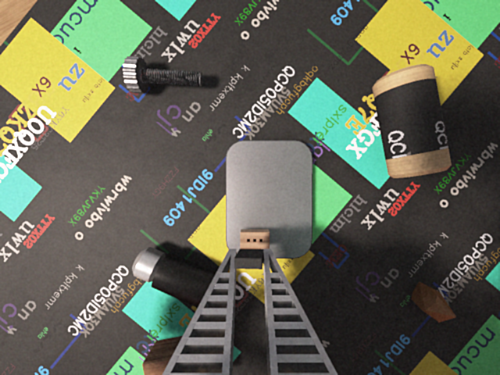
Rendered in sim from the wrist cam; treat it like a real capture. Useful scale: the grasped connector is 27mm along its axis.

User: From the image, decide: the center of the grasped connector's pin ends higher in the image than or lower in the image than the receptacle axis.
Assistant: lower
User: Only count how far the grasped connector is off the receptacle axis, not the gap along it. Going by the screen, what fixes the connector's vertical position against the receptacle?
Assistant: Bring it higher
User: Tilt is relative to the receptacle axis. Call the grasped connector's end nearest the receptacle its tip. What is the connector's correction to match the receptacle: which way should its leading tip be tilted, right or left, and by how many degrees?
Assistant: Left, 5 degrees
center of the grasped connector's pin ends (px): (253, 249)
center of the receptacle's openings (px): (255, 240)
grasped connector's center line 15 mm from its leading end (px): (250, 256)
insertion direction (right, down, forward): [0.00, -0.02, 1.00]
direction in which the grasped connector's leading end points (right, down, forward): [0.09, 0.03, 1.00]
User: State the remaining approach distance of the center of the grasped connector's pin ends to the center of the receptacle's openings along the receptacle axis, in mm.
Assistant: Hard to tell when looking along the axis: probably 0 to 13 mm. A side view would help.
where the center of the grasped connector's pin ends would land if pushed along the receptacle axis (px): (252, 244)
